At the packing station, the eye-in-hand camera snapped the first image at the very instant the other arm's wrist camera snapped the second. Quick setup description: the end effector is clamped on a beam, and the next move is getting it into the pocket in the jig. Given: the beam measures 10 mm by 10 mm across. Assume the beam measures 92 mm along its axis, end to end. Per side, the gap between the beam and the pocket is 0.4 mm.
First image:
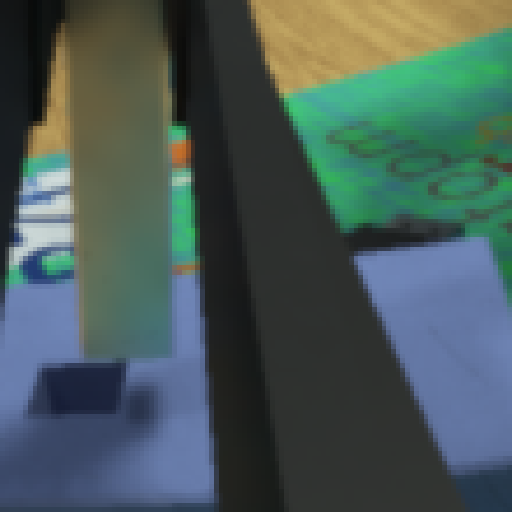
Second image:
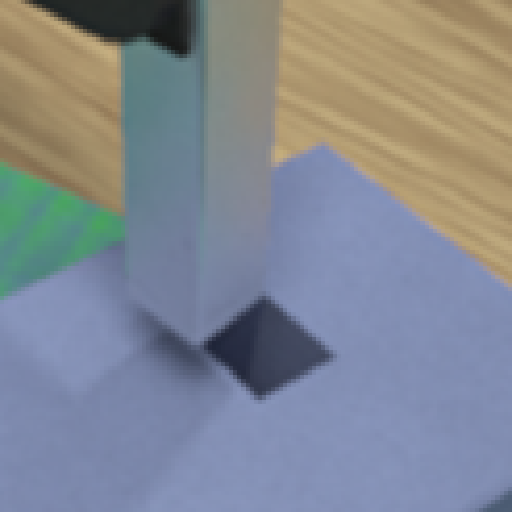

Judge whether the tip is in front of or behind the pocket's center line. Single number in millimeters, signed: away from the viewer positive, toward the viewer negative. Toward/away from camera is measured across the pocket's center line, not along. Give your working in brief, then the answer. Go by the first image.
The first image: tip at (128, 334), pocket at (77, 388)
The second image: tip at (194, 291), pocket at (262, 345)
Let g be the gap along the axis, d the offset away from the first image's camera, and s the offset to the right in the first image
s ≈ 6.8 mm
In the first image it looks 4.9 mm out along the axis: 0.82 g + 0.57 d - 0.02 s = 4.9
In the second image it looks -7.5 mm across the axis (right is positive): 0.91 d - 0.41 s = -7.5
Solving: g = 9.7 mm, d = -5.2 mm
Answer: -5.2
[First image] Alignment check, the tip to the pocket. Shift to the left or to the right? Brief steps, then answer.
Tip at (128, 334), pocket at (77, 388)
Gap along the axis ≈ 9.6 mm
Pushed straight in, it lands at (141, 402)
Its miss has a component of 59.8 px to the right
Scale that way ≈ 8.82 px/mm
Offset = 59.8 / 8.82 = 6.8 mm
Answer: left
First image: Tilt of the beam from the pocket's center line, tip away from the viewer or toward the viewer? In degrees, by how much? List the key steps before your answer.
If it were straight, the beam would be seen about 58° from end-on
It's seen about 55° from end-on
Its tail end leans 58 - 55 = 3° toward the viewer, so its tip points away from the viewer
Answer: away, 3°
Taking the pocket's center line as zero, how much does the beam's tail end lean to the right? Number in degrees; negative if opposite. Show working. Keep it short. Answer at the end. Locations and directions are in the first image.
Tip at (128, 334)
30 mm back along its center line: (118, 88)
If it were straight, that would be at (81, 88)
The difference has a component of 35.6 px to the right
At about 10.0 px/mm, that's 35.6 / 10.0 = 3.6 mm
Its tail end leans asin(3.6 / 30) = 7° that way, so its tip points to the left
Answer: 7
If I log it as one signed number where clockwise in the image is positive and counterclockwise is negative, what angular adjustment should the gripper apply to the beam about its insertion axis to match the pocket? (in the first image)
6°
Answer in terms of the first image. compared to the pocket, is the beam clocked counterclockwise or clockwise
counterclockwise
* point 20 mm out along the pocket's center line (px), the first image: (46, 244)
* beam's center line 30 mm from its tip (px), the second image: (198, 64)
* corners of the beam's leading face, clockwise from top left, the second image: (123, 292), (192, 238), (267, 291), (197, 347)
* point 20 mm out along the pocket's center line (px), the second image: (294, 204)
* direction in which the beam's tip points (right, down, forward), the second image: [0.11, 0.70, 0.71]
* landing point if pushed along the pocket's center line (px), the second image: (183, 356)
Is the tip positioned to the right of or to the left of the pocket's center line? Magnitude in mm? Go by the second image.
left, 7.7 mm
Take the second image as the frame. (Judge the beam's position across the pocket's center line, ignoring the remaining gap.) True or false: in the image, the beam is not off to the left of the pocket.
False
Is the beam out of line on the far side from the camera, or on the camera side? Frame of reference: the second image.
On the camera side, 3.8 mm.
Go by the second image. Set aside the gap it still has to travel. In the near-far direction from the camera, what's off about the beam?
It's too near the camera.
